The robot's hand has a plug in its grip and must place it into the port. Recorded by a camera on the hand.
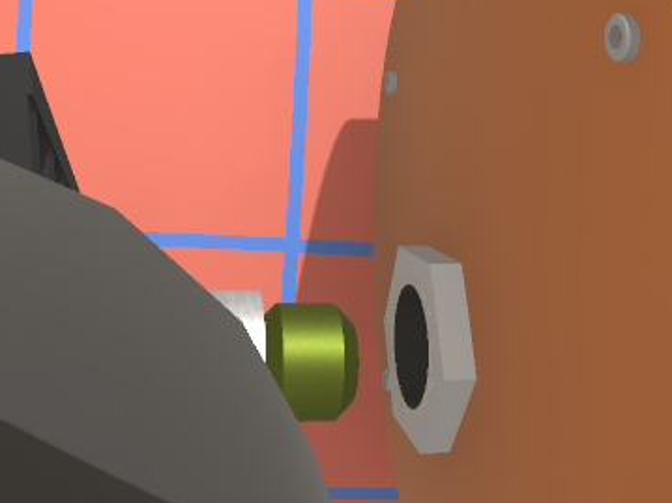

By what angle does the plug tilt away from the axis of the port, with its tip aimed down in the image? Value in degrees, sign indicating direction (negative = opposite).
2
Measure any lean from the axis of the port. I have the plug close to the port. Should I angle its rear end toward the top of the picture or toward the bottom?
Bottom
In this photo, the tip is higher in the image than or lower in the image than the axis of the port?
lower
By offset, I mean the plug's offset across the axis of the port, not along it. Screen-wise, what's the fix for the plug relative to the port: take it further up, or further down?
Take it further up on the screen.
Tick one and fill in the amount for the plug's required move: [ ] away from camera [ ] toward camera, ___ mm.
Toward camera, 4.0 mm
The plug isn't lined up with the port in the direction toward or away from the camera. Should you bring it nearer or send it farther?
Nearer
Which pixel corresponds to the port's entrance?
[410, 346]
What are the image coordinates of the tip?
[349, 362]
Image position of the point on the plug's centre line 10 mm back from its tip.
[284, 362]
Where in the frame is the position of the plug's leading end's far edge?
[341, 362]
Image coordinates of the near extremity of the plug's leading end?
[359, 362]
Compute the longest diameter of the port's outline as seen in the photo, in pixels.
125
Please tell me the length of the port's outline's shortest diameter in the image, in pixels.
34
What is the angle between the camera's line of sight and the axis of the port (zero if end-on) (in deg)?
74
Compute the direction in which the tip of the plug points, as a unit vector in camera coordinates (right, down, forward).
[1.00, 0.00, 0.00]
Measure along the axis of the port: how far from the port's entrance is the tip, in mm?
8.5 mm
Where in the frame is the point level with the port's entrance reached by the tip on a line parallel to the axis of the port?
[403, 359]
